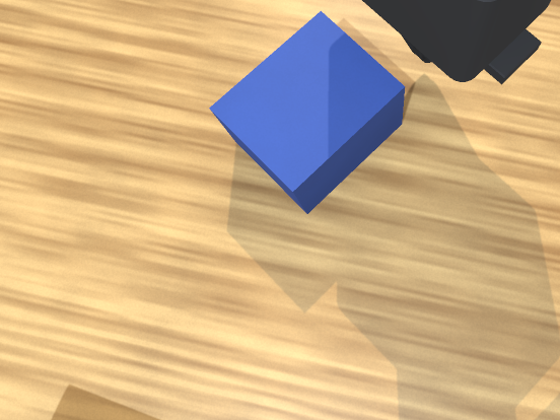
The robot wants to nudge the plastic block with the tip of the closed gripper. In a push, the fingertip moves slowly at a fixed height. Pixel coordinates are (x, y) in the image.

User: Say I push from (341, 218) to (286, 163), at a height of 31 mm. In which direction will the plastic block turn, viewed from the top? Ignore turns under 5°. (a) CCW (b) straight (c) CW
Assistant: c
